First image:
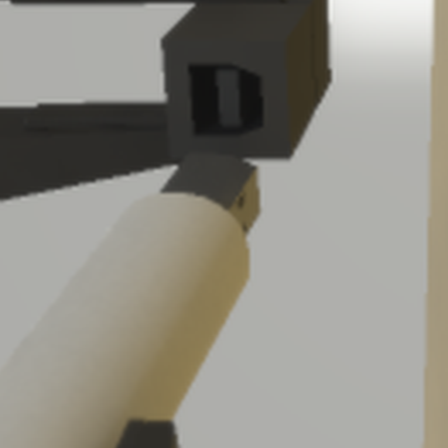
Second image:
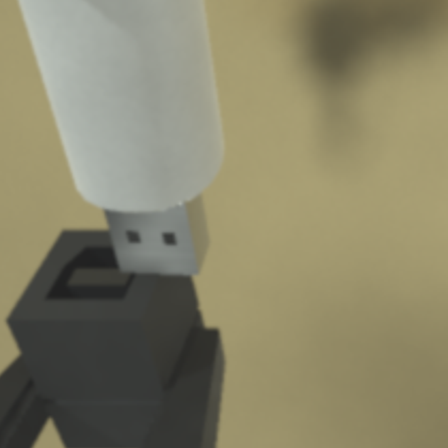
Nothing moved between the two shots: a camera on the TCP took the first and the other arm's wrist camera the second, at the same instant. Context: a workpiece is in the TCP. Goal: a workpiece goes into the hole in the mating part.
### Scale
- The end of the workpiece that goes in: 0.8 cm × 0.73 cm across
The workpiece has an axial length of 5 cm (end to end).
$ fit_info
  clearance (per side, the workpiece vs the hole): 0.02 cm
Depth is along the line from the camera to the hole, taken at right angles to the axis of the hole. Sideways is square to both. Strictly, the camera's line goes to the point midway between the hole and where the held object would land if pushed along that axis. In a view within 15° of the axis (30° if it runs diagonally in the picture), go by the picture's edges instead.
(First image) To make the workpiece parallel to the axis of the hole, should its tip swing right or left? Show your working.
Tip at [226, 186]
30 mm back along its center line: [104, 371]
If it were straight, that would be at [125, 352]
The difference has a component of 24.4 px left
At about 12.06 px/mm, that's 24.4 / 12.06 = 2.0 mm
Its tail end leans asin(2.0 / 30) = 4° that way, so its tip points right
So: Left
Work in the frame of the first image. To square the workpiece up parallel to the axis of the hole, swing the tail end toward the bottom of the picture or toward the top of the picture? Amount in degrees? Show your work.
Tip at [226, 186]
30 mm back along its center line: [104, 371]
If it were straight, that would be at [125, 352]
The difference has a component of 20.3 px toward the bottom of the picture
At about 10.48 px/mm, that's 20.3 / 10.48 = 1.9 mm
Its tail end leans asin(1.9 / 30) = 4° that way, so its tip points toward the top of the picture
So: 4° up
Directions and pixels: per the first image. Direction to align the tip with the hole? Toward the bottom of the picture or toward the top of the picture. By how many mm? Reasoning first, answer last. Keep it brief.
Tip at [226, 186], hole at [226, 100]
Gap along the axis ≈ 3.2 mm
Pushed straight in, it lands at [234, 172]
Its miss has a component of 72.3 px toward the bottom of the picture
Scale that way ≈ 8.49 px/mm
Offset = 72.3 / 8.49 = 8.5 mm
So: 8.5 mm up
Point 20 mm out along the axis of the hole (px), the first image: [166, 185]
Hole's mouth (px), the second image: [98, 271]
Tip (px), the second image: [171, 247]
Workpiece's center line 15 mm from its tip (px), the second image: [148, 143]
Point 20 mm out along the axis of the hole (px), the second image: [47, 124]
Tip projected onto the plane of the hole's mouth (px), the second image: [177, 269]
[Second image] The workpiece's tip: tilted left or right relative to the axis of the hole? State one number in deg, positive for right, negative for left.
-1
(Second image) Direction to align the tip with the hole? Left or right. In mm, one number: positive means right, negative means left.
-7.5
